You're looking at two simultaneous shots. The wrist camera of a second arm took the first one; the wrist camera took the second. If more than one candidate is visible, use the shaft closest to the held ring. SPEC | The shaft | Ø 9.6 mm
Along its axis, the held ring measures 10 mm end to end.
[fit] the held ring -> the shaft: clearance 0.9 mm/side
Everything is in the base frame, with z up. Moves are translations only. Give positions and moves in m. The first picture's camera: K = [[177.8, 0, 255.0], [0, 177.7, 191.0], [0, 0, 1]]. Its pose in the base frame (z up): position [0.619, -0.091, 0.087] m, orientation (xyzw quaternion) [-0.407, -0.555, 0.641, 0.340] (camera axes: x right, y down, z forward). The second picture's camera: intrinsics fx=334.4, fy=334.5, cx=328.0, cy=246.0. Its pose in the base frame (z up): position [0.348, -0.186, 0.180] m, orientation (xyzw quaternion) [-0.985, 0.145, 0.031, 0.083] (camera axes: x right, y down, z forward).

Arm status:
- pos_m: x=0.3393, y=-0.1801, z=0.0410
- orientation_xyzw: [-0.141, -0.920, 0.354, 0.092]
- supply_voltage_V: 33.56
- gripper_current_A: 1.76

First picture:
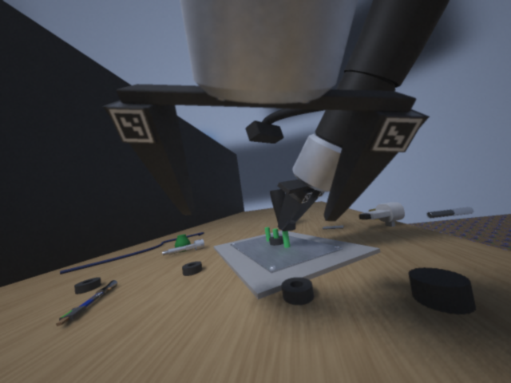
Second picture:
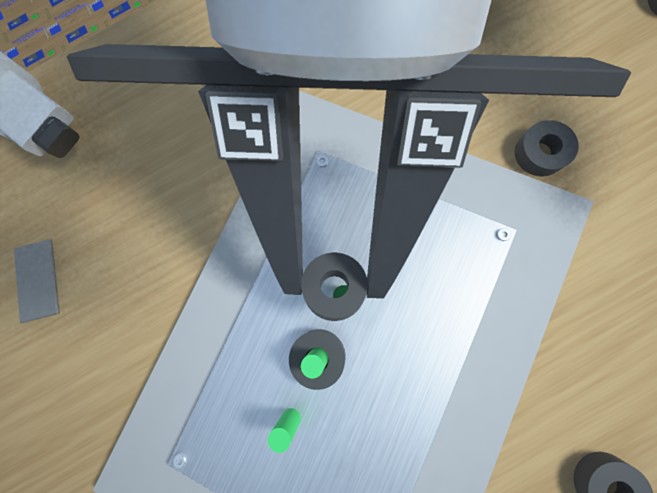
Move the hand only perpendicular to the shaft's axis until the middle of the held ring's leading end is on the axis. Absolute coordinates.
x=0.3423, y=-0.1838, z=0.0410
